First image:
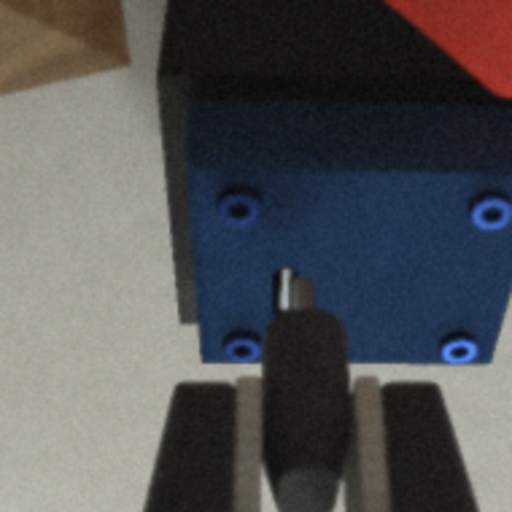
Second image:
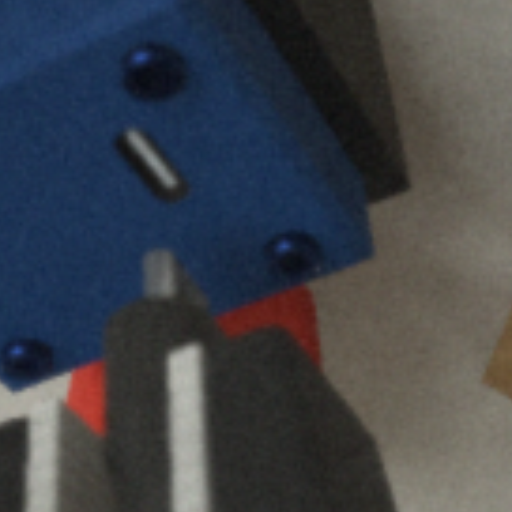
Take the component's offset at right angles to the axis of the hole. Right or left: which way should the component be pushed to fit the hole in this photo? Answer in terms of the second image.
It should be pushed to the left.
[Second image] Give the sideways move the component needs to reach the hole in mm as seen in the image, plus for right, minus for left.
-1.6 mm
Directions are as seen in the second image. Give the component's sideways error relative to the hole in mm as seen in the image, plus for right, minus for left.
+1.6 mm
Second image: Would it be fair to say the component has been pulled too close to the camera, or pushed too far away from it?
pushed
